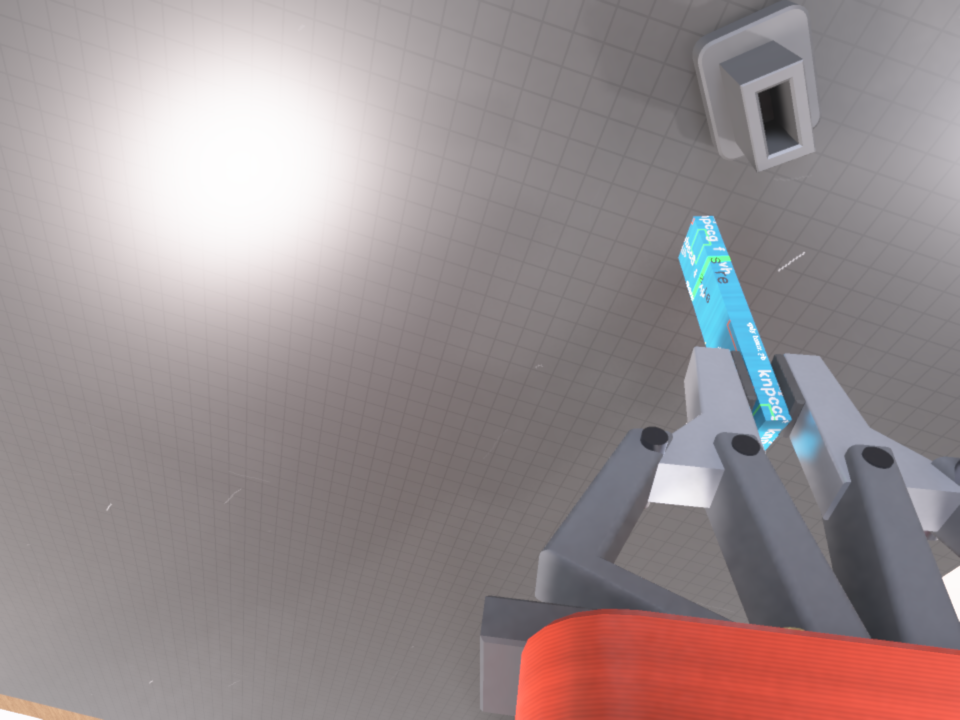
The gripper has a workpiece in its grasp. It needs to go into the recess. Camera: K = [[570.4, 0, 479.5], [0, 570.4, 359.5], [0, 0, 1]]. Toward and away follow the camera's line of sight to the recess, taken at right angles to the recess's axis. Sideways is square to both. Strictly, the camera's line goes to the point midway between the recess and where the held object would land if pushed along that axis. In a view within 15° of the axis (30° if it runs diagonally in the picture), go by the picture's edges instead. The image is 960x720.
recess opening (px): (779, 119)
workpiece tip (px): (695, 237)
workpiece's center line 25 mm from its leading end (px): (719, 308)
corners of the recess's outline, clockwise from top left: (758, 93), (790, 80), (799, 145), (769, 156)
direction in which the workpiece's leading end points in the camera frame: [-0.02, -0.81, 0.58]
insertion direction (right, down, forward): [0.13, -0.61, 0.78]
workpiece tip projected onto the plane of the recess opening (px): (687, 216)
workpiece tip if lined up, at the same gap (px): (795, 136)
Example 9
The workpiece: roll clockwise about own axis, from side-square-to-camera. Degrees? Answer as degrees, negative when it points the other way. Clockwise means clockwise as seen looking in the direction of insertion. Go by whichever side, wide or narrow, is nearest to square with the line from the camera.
29
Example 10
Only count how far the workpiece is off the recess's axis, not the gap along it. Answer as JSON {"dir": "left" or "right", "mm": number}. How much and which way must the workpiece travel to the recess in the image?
{"dir": "right", "mm": 30.4}
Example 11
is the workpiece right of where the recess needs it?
no
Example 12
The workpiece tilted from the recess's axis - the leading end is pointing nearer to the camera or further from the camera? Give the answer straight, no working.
nearer
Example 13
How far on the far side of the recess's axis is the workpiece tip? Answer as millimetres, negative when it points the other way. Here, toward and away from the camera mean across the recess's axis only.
9.4
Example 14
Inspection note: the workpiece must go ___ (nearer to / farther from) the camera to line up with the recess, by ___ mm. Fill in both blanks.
Nearer to, 9.4 mm
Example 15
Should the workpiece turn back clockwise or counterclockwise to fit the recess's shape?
counterclockwise
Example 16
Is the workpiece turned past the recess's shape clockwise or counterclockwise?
clockwise
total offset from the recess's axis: 31.8 mm
